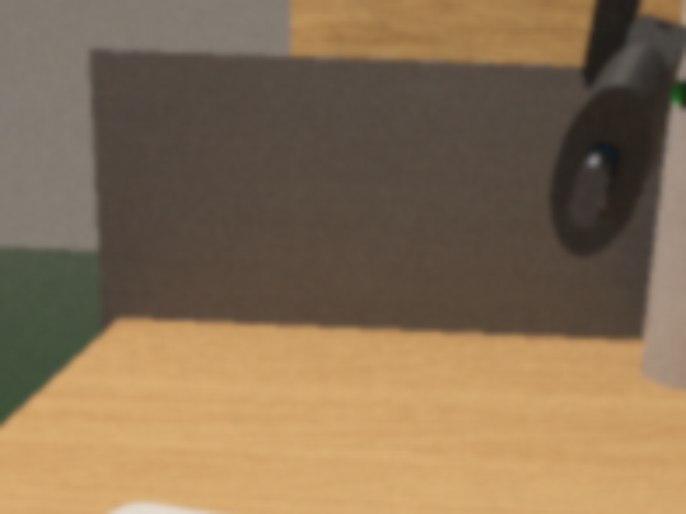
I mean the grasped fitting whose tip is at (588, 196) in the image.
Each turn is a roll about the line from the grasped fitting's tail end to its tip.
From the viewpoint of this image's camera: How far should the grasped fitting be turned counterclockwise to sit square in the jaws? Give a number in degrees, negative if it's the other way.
6

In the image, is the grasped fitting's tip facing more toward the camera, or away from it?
toward

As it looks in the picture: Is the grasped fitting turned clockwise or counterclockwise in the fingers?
clockwise
